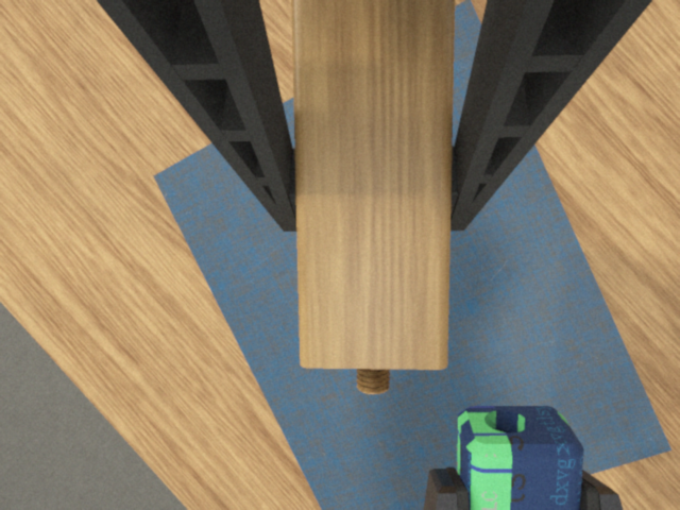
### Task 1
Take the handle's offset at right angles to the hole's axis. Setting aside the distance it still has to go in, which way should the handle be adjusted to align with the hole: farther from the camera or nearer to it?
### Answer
Nearer

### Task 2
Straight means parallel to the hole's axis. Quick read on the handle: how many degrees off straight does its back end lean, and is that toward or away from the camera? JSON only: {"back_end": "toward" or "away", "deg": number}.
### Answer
{"back_end": "away", "deg": 3}

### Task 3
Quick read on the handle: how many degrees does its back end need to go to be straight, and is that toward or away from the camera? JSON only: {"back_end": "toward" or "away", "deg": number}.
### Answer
{"back_end": "toward", "deg": 3}

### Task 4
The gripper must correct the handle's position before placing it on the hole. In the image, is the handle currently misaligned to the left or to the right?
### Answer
To the left
